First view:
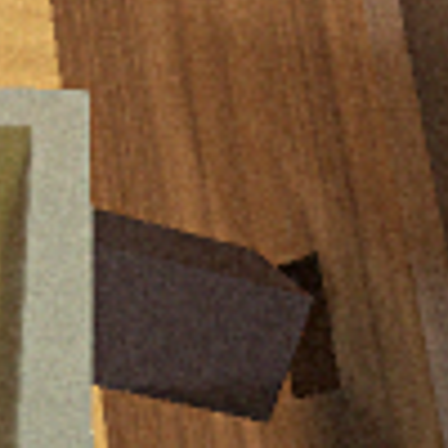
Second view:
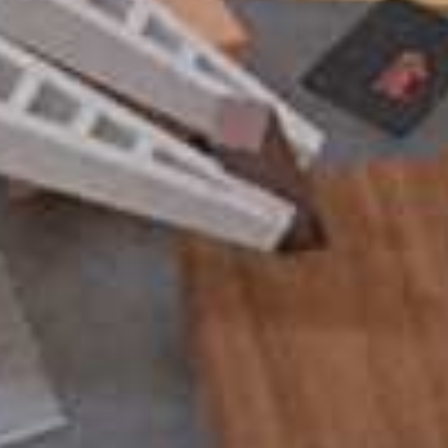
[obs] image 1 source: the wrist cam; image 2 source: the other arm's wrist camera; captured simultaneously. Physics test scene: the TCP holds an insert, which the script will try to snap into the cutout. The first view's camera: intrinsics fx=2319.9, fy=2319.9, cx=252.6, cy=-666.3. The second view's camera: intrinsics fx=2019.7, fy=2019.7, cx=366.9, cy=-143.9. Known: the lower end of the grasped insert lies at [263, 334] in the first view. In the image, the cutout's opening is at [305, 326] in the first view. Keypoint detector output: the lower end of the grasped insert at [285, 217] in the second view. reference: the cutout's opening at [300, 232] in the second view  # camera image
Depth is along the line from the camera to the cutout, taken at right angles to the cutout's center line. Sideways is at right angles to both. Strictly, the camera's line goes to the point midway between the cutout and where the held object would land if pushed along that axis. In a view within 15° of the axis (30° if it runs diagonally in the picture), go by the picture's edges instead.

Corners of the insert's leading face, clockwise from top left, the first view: [256, 249], [315, 298], [270, 424], [213, 369]
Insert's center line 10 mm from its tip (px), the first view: [133, 303]
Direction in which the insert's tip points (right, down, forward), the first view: [0.81, 0.38, 0.44]
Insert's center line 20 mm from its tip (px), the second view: [264, 173]
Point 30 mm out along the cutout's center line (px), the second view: [306, 108]
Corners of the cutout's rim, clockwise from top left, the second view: [271, 216], [319, 209], [330, 248], [280, 255]
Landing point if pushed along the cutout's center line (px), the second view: [285, 233]
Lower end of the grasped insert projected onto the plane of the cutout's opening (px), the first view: [320, 325]

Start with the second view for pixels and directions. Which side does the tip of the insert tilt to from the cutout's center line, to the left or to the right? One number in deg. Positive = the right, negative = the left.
10

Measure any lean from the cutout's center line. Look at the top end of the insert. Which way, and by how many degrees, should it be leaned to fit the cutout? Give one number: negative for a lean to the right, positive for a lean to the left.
-10°

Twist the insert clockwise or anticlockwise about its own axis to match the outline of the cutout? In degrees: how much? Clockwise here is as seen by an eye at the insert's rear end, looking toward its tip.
28° anticlockwise

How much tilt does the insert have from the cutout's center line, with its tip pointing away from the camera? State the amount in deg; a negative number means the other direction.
20
